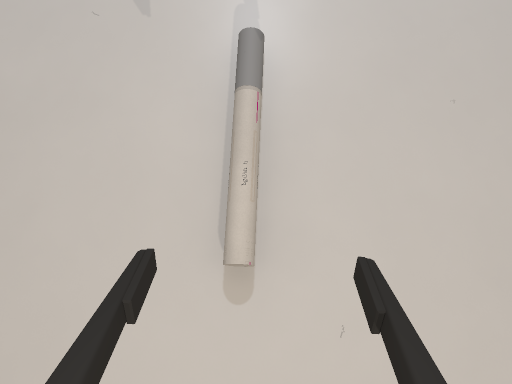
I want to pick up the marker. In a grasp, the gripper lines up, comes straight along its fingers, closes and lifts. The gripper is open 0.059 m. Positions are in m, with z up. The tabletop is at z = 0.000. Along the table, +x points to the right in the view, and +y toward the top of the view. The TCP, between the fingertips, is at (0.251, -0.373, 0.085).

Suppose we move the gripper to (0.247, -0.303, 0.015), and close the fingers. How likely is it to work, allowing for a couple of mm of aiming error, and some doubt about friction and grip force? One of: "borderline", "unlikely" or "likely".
unlikely

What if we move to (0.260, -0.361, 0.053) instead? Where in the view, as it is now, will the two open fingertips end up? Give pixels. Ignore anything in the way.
(201, 235) and (351, 241)

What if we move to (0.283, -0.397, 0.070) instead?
(260, 337) and (445, 344)

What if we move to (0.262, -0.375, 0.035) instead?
(211, 273) and (348, 278)

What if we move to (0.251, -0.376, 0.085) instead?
(155, 268) and (355, 276)

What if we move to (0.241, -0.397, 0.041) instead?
(153, 330) and (302, 336)

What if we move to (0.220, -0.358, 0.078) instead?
(68, 214) and (248, 221)

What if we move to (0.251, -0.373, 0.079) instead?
(161, 260) and (349, 268)
